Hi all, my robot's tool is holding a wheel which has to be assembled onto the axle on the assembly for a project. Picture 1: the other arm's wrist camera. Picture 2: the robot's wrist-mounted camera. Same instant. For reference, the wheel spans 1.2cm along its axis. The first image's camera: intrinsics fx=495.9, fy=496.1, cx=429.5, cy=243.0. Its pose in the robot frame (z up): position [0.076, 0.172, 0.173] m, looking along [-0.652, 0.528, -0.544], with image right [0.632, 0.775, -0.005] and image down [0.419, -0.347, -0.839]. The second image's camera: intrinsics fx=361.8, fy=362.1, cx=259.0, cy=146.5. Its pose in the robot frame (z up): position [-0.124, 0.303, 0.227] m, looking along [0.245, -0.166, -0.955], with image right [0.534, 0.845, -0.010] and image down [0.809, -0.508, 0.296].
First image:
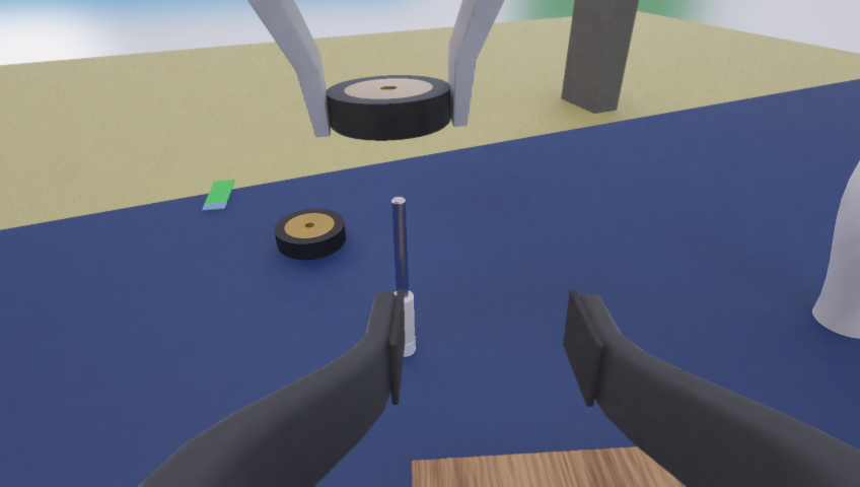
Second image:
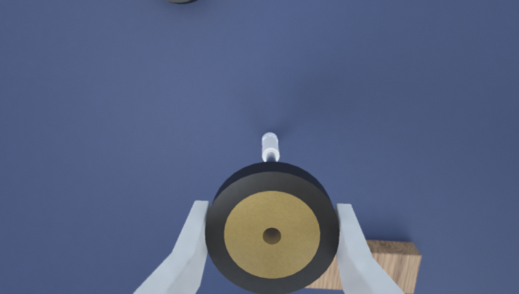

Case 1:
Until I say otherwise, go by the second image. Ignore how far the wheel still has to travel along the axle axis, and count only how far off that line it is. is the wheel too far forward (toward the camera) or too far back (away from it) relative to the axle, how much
too far forward, 2.8 mm

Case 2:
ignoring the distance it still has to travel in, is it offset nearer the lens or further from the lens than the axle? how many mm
nearer the lens, 2.8 mm

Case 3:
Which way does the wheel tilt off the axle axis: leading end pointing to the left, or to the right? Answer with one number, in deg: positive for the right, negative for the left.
1

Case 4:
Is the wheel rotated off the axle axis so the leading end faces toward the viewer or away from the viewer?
Away

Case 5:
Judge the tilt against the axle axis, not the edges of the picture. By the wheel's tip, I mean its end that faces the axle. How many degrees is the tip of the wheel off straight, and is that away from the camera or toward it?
3°, away from the camera

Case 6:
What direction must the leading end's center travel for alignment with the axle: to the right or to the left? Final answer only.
Right

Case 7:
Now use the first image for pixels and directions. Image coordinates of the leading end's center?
[390, 122]

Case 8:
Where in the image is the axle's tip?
[398, 199]

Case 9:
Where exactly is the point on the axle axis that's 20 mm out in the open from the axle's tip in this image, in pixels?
[396, 151]

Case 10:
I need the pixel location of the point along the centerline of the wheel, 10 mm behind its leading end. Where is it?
[389, 94]

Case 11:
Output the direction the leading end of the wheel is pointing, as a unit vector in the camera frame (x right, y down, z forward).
[0.03, 0.87, 0.50]

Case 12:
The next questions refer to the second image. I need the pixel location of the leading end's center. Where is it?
[271, 219]

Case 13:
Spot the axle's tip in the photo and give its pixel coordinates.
[273, 191]

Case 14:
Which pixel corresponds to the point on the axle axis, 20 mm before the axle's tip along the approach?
[274, 213]

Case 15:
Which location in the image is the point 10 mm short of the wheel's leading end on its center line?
[271, 232]

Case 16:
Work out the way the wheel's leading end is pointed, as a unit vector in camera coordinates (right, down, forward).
[0.03, -0.24, 0.97]

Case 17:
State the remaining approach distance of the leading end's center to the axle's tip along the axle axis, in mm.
30.2 mm

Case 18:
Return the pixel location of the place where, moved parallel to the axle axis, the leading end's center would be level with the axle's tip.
[270, 185]

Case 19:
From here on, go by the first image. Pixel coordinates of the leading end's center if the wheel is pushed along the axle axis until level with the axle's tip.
[394, 196]

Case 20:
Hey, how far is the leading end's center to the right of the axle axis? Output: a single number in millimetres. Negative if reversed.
-1.4

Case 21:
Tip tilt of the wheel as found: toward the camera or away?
As found, the tip is tilted 3° toward the camera.
